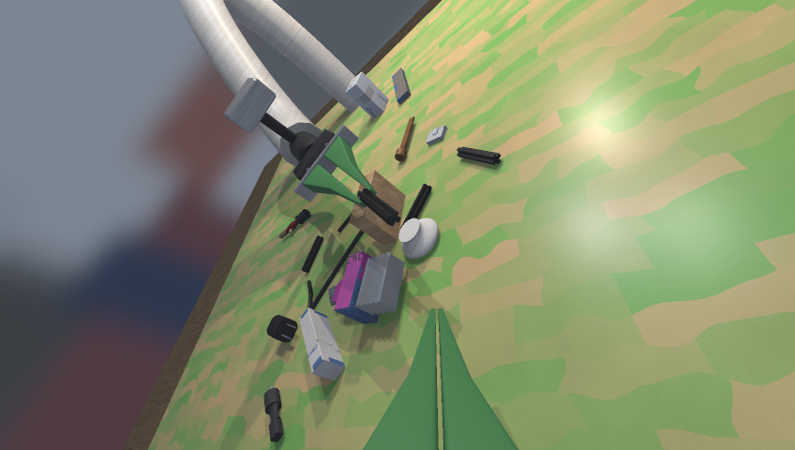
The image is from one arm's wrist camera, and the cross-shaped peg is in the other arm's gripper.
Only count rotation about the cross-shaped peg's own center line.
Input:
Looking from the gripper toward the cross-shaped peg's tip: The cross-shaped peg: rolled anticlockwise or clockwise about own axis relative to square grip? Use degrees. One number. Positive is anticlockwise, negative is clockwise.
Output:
-20
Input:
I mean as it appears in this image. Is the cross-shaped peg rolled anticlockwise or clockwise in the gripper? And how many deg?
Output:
anticlockwise, 20°
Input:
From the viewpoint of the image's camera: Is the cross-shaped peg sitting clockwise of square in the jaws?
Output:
no
